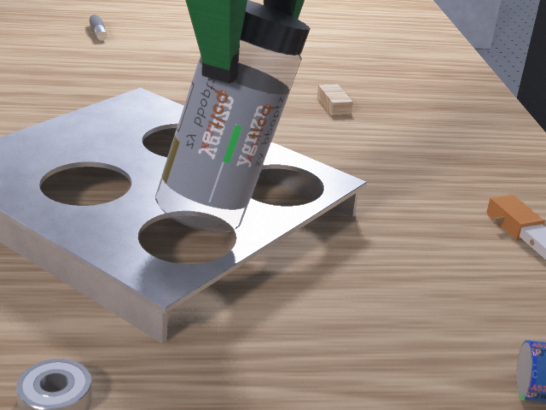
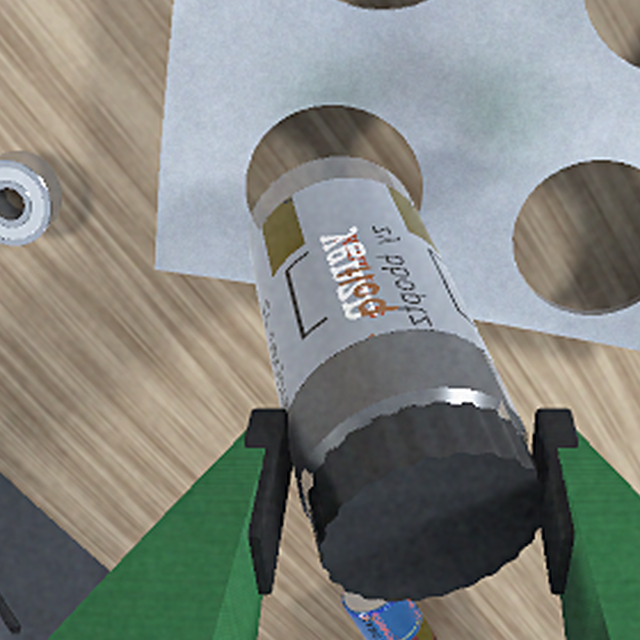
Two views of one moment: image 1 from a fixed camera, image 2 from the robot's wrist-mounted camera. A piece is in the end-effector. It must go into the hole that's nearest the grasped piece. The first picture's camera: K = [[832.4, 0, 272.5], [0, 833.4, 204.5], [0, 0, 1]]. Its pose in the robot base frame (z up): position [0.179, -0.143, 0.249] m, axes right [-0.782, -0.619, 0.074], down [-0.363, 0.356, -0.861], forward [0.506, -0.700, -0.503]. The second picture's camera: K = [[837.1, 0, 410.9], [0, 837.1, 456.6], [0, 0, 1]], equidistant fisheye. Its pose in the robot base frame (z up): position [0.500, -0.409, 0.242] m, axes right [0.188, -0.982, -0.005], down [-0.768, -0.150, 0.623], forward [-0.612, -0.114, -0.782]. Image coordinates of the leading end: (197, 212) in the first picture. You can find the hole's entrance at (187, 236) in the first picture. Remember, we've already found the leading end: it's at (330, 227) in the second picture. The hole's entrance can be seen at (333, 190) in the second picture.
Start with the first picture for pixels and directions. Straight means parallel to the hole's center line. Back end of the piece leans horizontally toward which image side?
Right
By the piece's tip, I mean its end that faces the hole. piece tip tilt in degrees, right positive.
-16
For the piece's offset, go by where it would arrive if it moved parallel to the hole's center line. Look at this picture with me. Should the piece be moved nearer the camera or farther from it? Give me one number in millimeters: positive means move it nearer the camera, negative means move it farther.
-2 mm
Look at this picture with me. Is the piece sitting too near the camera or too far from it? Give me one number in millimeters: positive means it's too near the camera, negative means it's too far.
+2 mm
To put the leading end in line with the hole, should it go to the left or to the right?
left
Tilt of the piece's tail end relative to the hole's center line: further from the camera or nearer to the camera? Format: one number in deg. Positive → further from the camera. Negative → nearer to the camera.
8
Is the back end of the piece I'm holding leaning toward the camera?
No.
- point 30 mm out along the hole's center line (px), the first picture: (189, 183)
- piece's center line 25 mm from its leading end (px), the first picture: (213, 166)
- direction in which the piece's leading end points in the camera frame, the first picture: [-0.33, 0.88, 0.34]
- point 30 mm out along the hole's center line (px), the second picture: (322, 232)
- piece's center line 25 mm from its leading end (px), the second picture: (349, 281)
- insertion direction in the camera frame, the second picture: [0.00, -0.62, 0.78]
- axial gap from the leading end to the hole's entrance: 0.015 m
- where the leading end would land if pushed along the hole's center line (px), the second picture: (335, 206)
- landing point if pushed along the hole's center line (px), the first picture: (196, 238)
